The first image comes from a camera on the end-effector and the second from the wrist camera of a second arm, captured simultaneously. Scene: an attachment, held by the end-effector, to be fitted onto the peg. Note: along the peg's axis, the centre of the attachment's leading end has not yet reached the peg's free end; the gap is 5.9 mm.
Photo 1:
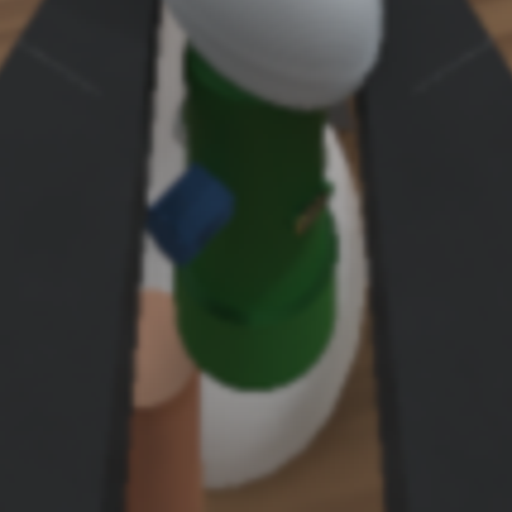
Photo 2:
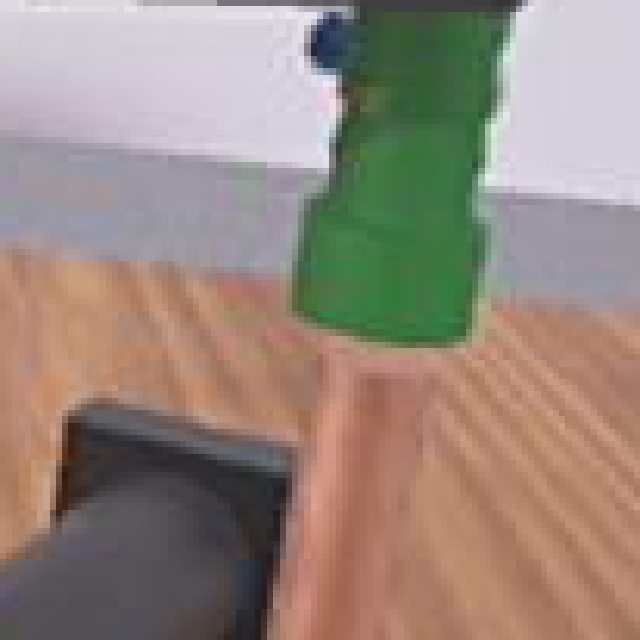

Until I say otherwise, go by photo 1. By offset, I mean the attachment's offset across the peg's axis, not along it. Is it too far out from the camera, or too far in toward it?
Too far in toward the camera, 1.0 mm.
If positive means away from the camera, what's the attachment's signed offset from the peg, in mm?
-1.0 mm
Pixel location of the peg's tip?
(143, 345)
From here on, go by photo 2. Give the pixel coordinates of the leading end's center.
(378, 320)
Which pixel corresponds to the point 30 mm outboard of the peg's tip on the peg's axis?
(441, 9)
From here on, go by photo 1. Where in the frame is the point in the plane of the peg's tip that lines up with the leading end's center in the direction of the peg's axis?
(255, 349)
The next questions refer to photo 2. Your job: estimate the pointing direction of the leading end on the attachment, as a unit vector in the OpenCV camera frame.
[-0.13, 0.94, 0.30]
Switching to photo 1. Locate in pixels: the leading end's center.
(255, 305)
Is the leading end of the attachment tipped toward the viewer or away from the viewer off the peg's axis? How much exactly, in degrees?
0°
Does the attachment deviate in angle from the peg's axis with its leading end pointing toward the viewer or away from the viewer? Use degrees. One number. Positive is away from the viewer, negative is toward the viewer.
0
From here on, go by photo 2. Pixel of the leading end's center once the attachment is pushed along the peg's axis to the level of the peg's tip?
(365, 389)
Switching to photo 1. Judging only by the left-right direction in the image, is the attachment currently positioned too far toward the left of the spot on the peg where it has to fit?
No
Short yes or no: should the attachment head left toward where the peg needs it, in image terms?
Yes
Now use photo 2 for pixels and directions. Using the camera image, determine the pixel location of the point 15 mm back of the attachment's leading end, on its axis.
(410, 138)
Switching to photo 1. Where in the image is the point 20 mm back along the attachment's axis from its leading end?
(255, 148)
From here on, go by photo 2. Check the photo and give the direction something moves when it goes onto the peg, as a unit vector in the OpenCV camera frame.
[-0.14, 0.94, 0.30]
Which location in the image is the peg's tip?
(378, 357)
